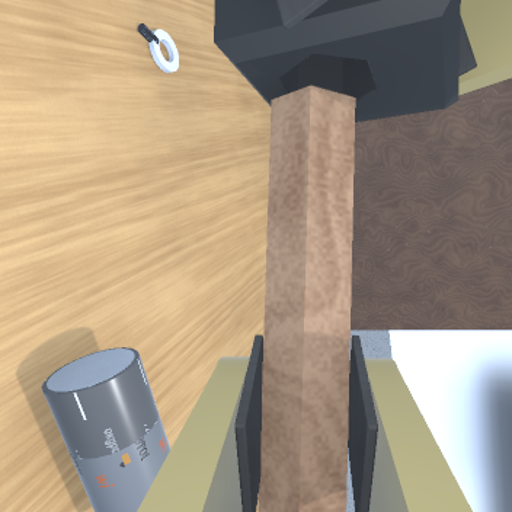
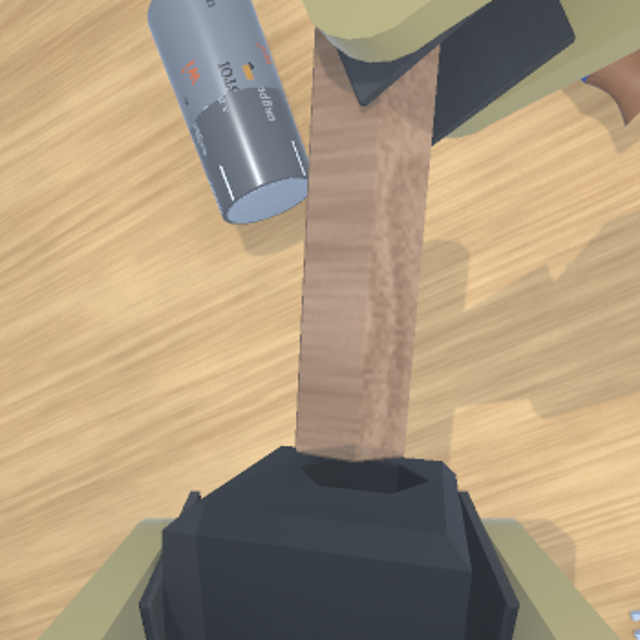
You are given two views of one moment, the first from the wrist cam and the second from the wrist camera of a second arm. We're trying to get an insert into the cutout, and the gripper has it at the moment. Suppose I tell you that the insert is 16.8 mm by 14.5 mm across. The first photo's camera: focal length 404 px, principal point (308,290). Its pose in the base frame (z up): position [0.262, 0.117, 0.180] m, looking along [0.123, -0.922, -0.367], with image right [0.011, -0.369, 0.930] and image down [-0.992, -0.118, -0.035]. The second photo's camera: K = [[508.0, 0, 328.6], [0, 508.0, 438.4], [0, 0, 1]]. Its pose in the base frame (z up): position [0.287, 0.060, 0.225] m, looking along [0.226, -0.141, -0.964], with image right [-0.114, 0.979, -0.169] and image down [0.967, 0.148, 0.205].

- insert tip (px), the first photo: (315,109)
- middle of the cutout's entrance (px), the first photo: (329,84)
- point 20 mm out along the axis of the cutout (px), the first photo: (328,199)
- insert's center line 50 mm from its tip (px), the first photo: (307,386)
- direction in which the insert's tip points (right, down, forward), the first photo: [0.03, -1.00, 0.05]
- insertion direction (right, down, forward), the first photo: [0.01, -1.00, 0.05]
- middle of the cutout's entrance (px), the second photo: (363,473)
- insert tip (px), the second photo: (347,449)
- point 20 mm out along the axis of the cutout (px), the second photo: (373,321)
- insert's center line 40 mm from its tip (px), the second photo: (367,141)
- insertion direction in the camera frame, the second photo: [-0.05, 0.98, 0.19]
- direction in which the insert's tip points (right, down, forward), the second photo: [-0.06, 0.98, 0.18]
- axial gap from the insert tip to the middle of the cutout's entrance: 2.3 mm
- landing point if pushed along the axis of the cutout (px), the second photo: (346,465)
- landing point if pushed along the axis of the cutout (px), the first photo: (315,96)
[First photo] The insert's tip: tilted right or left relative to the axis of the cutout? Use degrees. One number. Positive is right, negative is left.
1
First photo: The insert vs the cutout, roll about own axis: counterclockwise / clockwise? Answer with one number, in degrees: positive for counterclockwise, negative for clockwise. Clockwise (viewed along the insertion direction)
-14
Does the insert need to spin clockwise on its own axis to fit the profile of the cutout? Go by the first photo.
no
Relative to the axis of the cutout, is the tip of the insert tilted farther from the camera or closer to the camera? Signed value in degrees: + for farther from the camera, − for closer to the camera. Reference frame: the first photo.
0
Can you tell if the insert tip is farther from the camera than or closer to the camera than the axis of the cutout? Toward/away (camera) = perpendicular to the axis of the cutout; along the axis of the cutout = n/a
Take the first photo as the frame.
farther
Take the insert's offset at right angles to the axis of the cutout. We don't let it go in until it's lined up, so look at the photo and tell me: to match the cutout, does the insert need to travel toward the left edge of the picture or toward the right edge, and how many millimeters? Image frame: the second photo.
Toward the right edge, 2.4 mm
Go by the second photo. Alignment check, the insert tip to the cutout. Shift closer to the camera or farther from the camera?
closer
